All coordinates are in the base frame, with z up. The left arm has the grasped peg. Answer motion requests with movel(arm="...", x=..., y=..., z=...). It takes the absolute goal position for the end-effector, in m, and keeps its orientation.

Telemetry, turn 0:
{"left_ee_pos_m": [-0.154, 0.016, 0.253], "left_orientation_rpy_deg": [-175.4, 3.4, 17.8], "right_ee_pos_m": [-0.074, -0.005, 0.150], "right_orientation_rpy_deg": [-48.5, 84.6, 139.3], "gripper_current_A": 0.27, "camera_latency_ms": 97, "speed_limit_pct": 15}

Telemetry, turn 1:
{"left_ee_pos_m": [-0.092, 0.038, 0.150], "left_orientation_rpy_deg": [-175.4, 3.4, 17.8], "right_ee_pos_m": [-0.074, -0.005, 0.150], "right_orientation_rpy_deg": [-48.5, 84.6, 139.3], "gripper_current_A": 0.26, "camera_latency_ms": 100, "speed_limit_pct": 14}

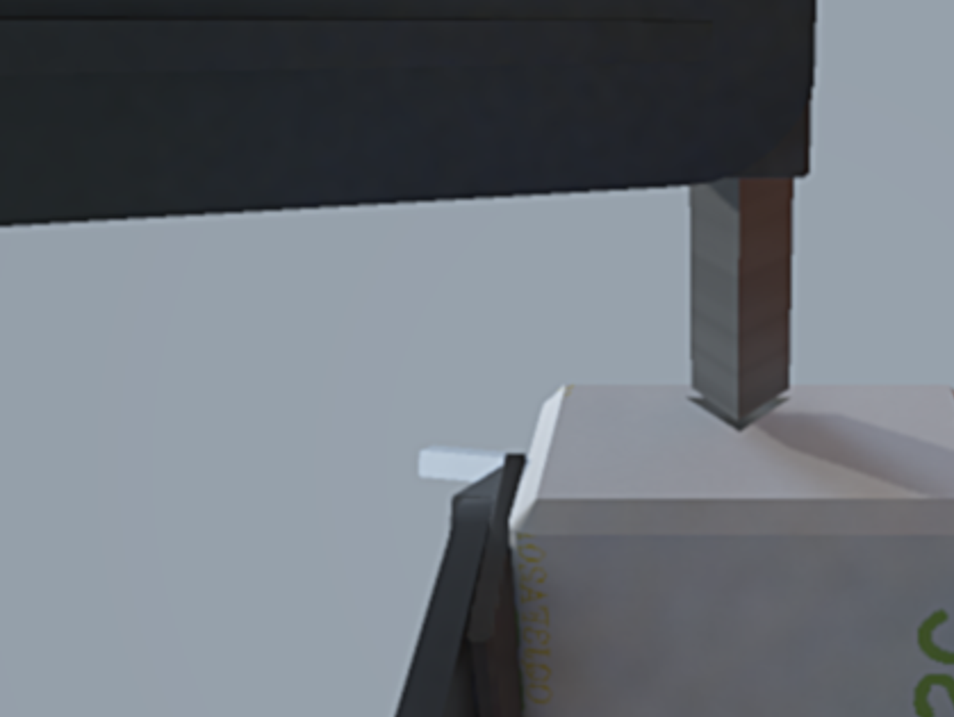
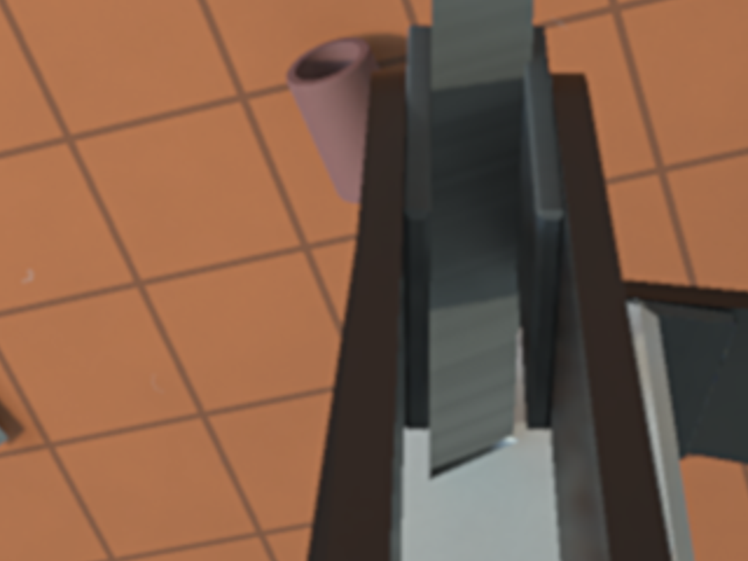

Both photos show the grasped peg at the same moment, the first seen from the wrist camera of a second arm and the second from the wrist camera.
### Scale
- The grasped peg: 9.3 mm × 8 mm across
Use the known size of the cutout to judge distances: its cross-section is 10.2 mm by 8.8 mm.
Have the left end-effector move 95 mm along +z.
movel(arm="left", x=-0.092, y=0.038, z=0.245)
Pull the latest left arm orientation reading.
[-175.4, 3.4, 17.8]
